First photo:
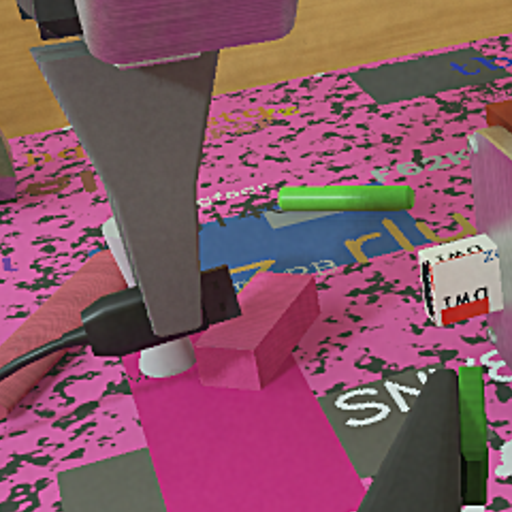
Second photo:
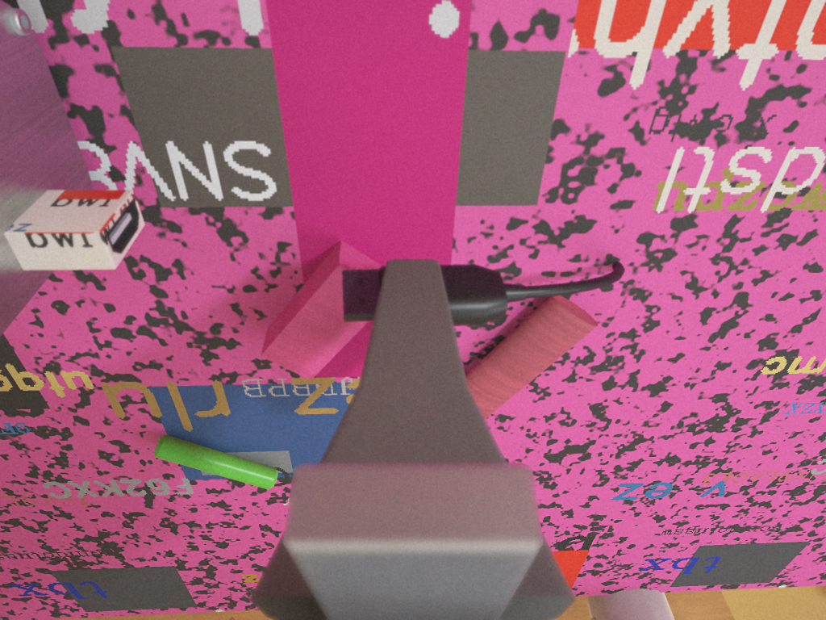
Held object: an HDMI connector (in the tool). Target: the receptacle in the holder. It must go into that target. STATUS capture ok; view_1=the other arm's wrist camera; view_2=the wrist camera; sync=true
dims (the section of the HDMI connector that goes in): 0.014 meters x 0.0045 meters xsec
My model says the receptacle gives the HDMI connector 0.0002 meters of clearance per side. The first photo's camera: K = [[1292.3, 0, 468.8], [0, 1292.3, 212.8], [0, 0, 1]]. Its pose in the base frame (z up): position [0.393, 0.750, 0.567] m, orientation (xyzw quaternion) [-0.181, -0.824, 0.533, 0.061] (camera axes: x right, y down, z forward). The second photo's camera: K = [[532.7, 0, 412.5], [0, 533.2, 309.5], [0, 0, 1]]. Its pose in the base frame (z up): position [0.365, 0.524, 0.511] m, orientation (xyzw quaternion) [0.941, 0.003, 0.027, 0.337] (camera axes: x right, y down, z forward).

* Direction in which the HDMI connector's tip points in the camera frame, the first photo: [0.93, -0.29, 0.23]
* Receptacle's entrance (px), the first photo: (427, 289)
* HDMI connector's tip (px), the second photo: (343, 297)
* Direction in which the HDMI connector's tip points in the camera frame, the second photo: [-0.99, 0.03, -0.14]
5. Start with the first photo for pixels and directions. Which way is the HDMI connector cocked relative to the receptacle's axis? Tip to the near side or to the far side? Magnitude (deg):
Near side, 4°
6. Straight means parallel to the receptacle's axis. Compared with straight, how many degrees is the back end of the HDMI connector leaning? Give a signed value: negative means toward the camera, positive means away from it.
+4°
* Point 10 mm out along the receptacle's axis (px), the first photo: (391, 298)
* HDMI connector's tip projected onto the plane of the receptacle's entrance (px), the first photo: (406, 244)
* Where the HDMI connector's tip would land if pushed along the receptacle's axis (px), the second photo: (135, 300)
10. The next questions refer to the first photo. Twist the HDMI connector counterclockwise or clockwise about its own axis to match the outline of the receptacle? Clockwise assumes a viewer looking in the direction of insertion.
Clockwise
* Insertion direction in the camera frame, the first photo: [0.93, -0.23, 0.29]
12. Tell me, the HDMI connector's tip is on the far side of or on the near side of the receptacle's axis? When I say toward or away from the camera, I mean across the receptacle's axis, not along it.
Far side
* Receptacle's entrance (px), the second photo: (125, 228)
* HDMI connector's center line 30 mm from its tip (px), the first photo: (120, 323)
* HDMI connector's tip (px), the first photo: (234, 288)
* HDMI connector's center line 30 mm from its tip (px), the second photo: (467, 294)
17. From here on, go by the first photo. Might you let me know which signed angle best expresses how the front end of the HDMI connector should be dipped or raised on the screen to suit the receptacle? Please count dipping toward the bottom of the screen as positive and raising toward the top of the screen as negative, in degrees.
+3°
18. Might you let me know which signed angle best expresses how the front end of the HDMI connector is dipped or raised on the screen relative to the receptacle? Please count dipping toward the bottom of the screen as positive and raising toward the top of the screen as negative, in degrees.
-3°
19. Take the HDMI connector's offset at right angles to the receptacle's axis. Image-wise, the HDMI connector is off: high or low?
High
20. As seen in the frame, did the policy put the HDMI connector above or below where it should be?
Above
